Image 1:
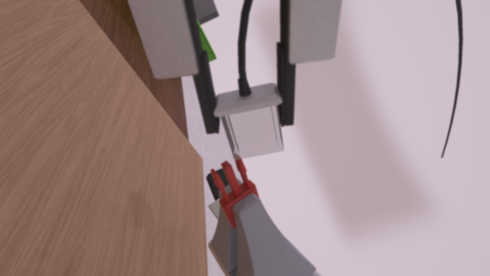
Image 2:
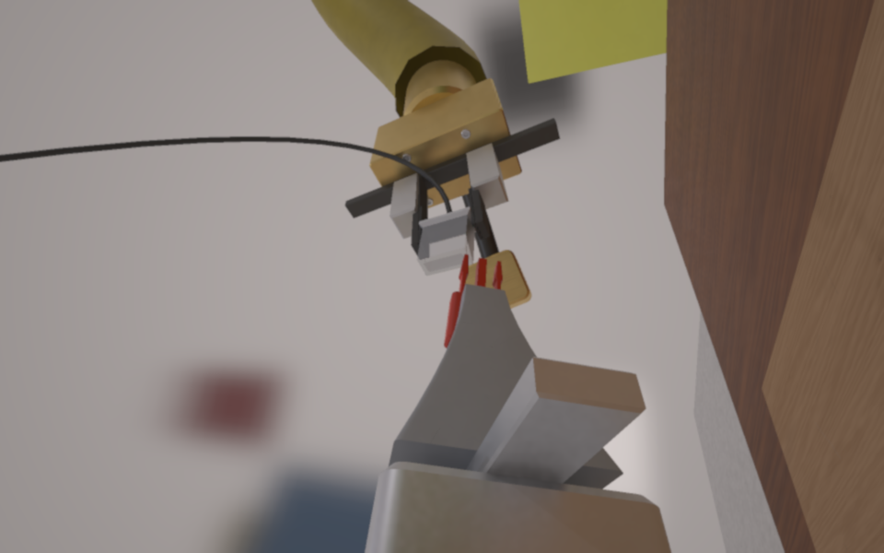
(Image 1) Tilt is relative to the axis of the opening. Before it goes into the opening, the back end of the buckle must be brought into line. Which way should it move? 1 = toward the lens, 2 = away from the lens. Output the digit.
1
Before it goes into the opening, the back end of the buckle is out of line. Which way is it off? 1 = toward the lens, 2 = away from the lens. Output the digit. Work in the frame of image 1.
2
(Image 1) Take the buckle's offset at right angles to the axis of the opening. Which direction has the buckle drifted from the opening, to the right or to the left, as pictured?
It has drifted to the left.
